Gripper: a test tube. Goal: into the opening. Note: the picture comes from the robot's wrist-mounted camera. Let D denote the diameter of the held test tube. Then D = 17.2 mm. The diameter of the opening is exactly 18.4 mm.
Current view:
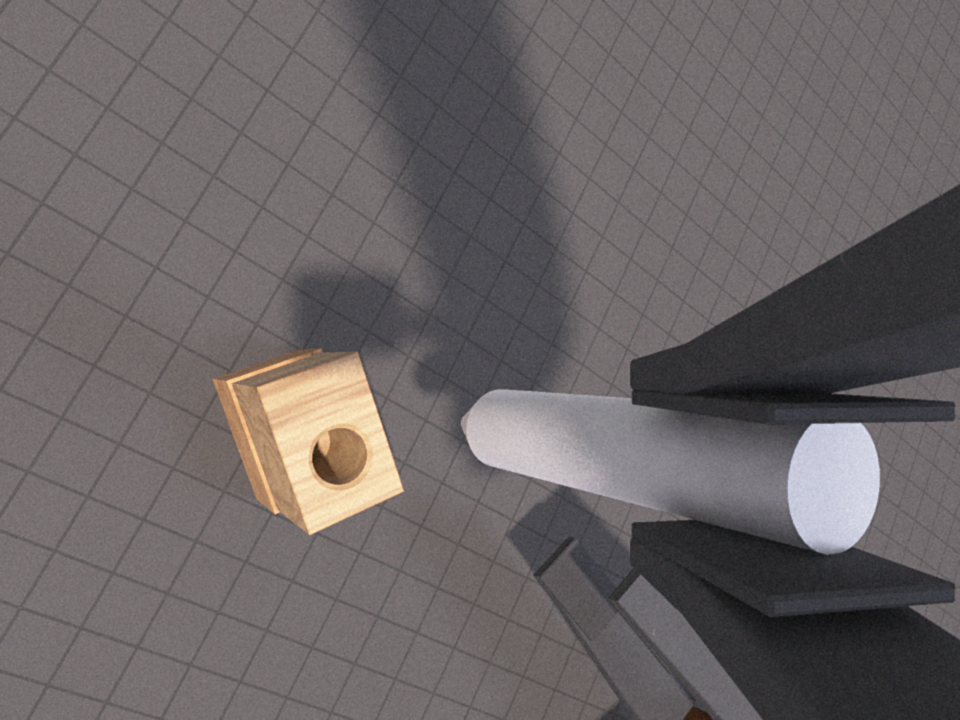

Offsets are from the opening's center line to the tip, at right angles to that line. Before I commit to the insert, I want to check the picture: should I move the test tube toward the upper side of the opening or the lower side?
Move it toward the lower side in the picture.
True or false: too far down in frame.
False
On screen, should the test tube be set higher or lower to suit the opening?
lower
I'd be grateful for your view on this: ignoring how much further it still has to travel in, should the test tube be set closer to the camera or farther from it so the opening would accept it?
closer
